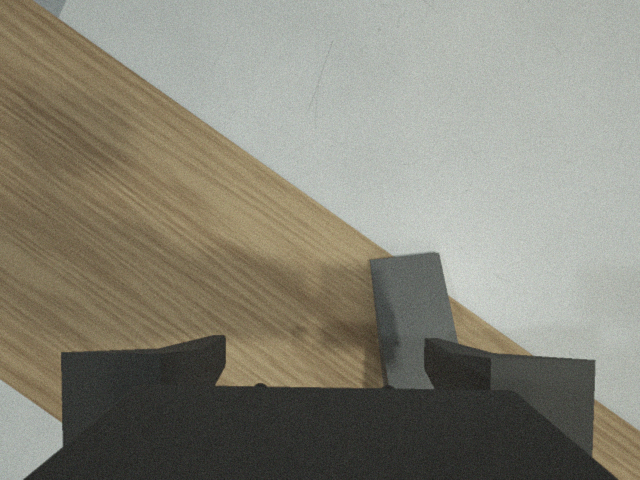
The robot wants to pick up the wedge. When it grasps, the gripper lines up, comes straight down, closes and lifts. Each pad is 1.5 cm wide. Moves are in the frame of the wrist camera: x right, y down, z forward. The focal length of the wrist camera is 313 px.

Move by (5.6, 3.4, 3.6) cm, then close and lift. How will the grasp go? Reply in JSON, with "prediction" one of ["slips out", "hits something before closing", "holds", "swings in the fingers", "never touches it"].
{"prediction": "holds"}
